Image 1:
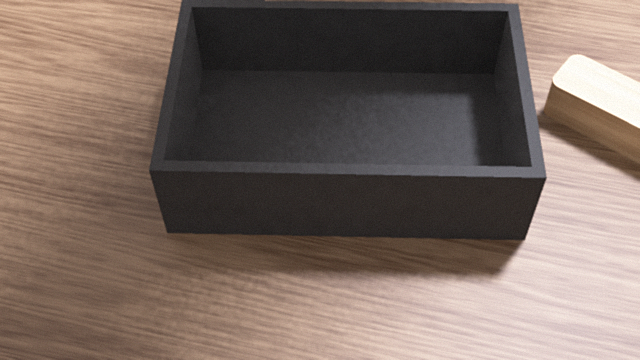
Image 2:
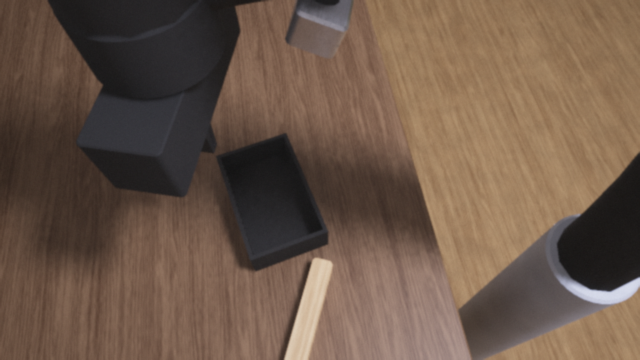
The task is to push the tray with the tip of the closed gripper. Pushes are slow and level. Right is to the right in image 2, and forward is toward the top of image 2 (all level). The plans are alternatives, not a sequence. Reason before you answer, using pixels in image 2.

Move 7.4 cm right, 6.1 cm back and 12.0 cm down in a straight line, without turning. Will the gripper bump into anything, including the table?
Path of the gripper's tip: [203, 147] to [311, 277]
Height above the table: 16.9 cm to 4.9 cm
Nothing is in the way.
Answer: No.

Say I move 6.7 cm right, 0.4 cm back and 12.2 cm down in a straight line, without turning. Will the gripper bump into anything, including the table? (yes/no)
Path of the gripper's tip: [203, 147] to [304, 218]
Height above the table: 16.9 cm to 4.7 cm
Nothing is in the way.
Answer: no

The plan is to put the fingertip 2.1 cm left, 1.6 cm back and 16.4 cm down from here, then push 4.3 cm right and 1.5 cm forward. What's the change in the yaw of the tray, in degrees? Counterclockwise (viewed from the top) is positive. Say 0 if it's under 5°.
Center of mass: [271, 201]
Path: [219, 245] to [263, 231]
Looking along the push, its line passes 2.6 cm right of the center of mass.
Pushing on the right turns it counterclockwise.
Answer: 19
